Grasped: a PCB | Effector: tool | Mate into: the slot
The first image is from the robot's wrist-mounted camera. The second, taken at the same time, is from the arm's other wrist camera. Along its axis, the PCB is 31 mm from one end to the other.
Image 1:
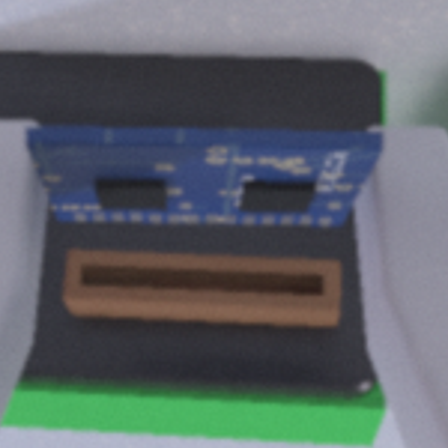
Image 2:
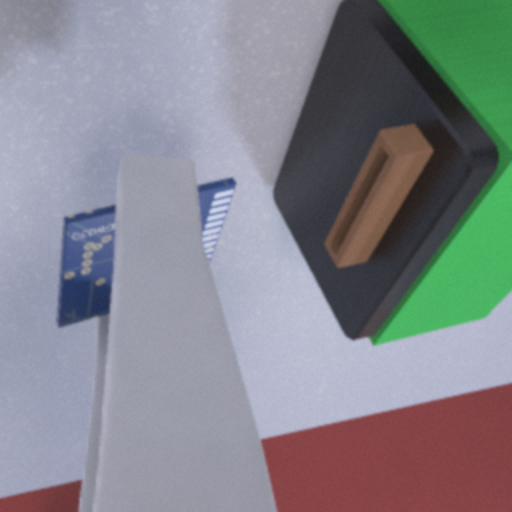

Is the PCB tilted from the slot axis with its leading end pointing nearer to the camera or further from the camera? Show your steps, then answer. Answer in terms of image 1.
Leading end at [199, 215]
30 mm back along its center line: [203, 140]
If it were straight, that would be at [179, 103]
The difference has a component of 39.4 px nearer to the camera
At about 10.62 px/mm, that's 39.4 / 10.62 = 3.7 mm
Its tail end leans asin(3.7 / 30) = 7° that way, so its leading end points further from the camera
Answer: further

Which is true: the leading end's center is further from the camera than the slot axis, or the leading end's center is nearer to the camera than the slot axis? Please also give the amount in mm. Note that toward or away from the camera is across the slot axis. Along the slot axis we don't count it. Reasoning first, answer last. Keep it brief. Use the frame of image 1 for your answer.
Image 1: leading end at [199, 215], slot at [200, 280]
Image 2: leading end at [216, 236], slot at [356, 205]
Let g be the gap along the axis, d the offset away from image 1's camera, and s the offset to the right in image 1
s ≈ 1.3 mm
In image 1 it looks 6.8 mm out along the axis: 0.28 g + 0.96 d - 0.01 s = 6.8
In image 2 it looks 25.4 mm out along the axis: 0.86 g + 0.37 d - 0.35 s = 25.4
Solving: g = 30.9 mm, d = -1.9 mm
Answer: 1.9 mm nearer

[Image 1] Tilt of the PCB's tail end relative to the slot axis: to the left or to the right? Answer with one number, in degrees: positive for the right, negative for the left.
3

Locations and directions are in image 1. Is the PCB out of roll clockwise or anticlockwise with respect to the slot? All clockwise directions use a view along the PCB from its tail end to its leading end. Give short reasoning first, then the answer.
Across its leading end, its midline runs from [58, 213] to [341, 218]
Matched to the slot, that would run from [59, 207] to [341, 223]
So it's rolled about 2° anticlockwise
Answer: anticlockwise

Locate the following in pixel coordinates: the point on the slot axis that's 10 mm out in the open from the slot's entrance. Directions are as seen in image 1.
[196, 257]

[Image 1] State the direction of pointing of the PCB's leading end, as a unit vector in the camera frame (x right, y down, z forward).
[0.02, 0.29, 0.96]

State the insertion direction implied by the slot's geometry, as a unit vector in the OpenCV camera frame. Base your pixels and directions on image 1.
[0.09, 0.40, 0.91]

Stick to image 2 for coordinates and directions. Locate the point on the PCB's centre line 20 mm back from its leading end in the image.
[118, 262]

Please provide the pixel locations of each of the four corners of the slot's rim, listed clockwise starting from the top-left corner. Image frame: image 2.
[380, 144], [388, 156], [335, 256], [329, 245]

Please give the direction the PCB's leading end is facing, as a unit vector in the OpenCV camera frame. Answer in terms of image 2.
[0.92, -0.22, 0.32]

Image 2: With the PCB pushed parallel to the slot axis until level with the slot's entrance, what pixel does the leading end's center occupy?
[363, 206]

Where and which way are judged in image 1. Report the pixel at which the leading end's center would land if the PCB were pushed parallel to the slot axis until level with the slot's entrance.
[213, 292]
